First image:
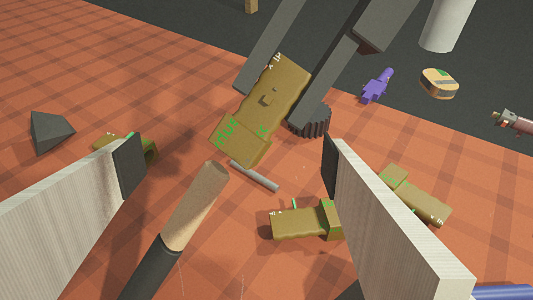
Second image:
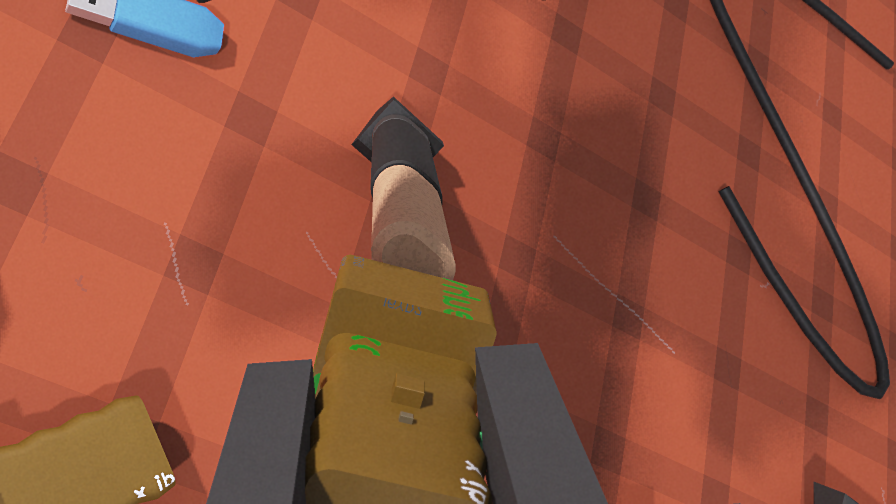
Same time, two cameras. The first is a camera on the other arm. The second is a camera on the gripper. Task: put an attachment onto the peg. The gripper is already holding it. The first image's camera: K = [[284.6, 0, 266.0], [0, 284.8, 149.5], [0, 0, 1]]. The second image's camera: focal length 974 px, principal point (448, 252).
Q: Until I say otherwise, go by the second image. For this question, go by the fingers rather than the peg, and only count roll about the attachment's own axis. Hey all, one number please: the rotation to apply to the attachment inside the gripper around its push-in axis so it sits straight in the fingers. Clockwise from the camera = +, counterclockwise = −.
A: -18°
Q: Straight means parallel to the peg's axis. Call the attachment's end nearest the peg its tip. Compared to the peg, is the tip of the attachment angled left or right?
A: Right.
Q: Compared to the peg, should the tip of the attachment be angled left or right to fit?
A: Left.
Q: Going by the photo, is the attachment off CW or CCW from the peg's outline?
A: It's off 27° CCW.
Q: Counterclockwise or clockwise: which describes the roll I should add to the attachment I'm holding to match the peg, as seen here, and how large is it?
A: Clockwise, 27°.
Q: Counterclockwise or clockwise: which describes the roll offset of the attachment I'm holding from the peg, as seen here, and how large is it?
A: Counterclockwise, 27°.
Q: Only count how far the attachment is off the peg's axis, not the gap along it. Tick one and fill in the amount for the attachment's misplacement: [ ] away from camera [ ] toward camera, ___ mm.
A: Away from camera, 9.5 mm
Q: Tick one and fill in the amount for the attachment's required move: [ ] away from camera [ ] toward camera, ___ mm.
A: Toward camera, 9.5 mm
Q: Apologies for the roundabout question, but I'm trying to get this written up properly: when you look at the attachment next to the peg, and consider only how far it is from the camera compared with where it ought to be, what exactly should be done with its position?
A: Move it closer to the camera
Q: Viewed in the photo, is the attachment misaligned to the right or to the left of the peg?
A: Left
